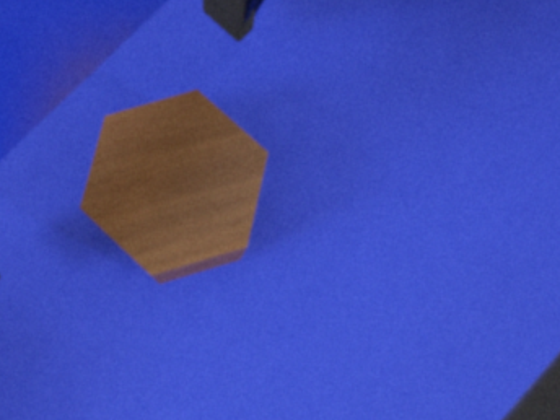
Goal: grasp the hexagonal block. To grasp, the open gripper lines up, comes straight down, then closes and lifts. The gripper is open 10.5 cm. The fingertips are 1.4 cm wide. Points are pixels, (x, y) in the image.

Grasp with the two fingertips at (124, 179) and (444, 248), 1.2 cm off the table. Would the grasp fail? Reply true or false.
true
